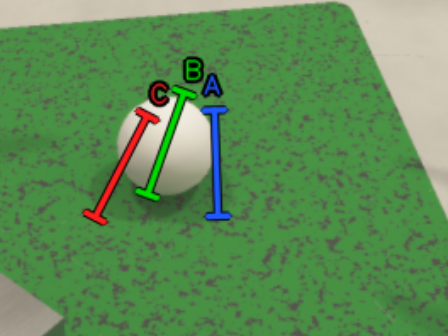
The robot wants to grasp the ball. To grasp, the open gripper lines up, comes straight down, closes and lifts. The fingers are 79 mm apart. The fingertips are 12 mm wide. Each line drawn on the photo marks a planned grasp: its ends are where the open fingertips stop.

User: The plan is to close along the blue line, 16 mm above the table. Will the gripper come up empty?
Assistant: Yes.
